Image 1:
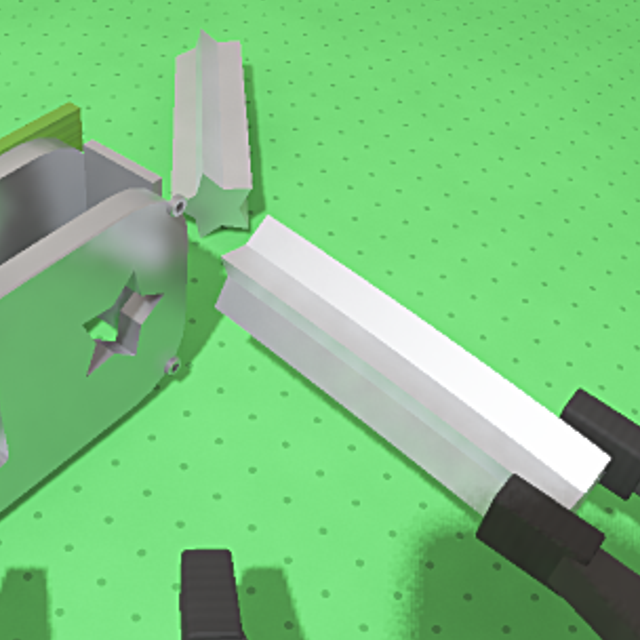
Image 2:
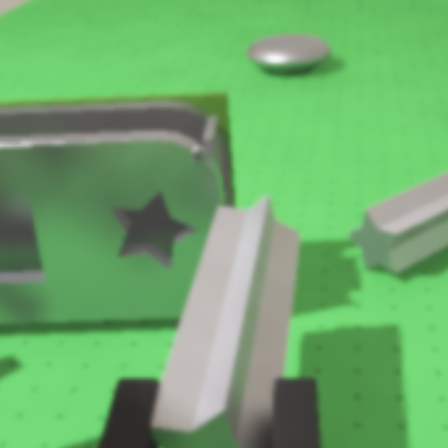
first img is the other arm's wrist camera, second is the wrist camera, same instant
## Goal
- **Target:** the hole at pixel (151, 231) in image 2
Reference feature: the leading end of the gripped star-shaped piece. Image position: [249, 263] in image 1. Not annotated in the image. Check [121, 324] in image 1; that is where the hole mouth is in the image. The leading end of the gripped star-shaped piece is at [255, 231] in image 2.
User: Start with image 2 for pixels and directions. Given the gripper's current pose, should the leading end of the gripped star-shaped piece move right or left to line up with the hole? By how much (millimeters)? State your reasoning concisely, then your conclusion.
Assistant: Tip at [255, 231], hole at [151, 231]
Gap along the axis ≈ 10.3 mm
Pushed straight in, it lands at [256, 216]
Its miss has a component of 100.2 px right
Scale that way ≈ 3.23 px/mm
Offset = 100.2 / 3.23 = 31.0 mm
So: left, 31.0 mm

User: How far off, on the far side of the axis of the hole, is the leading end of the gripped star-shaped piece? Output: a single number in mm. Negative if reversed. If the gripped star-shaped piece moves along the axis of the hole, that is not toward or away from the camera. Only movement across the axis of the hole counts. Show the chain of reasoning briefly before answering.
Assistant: Image 2: tip at [255, 231], hole at [151, 231]
Image 1: tip at [249, 263], hole at [121, 324]
Let g be the gap along the axis, d the offset away from image 2's camera, and s the offset to the right in image 2
s ≈ 31.0 mm
In image 2 it looks -9.4 mm out along the axis: 0.47 g + 0.87 d - 0.11 s = -9.4
In image 1 it looks 16.8 mm out along the axis: 0.86 g + 0.33 d + 0.39 s = 16.8
Solving: g = 10.2 mm, d = -12.4 mm
So: -12.4

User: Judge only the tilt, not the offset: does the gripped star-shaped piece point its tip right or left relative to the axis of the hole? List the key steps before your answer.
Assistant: Tip at [255, 231]
50 mm back along its center line: [234, 327]
If it were straight, that would be at [250, 324]
The difference has a component of 14.5 px left
At about 4.12 px/mm, that's 14.5 / 4.12 = 3.5 mm
Its tail end leans asin(3.5 / 50) = 4° that way, so its tip points right
So: right

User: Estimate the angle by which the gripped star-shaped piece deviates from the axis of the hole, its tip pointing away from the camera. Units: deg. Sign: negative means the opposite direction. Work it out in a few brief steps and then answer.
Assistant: Tip at [255, 231]
50 mm back along its center line: [234, 327]
If it were straight, that would be at [250, 324]
The difference has a component of 5.9 px away from the camera
At about 3.47 px/mm, that's 5.9 / 3.47 = 1.7 mm
Its tail end leans asin(1.7 / 50) = 2° that way, so its tip points toward the camera
So: -2
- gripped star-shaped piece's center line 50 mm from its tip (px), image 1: [413, 382]
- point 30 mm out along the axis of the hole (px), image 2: [136, 280]
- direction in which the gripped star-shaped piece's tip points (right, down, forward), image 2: [0.08, -0.47, 0.88]
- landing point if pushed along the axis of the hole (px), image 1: [217, 244]
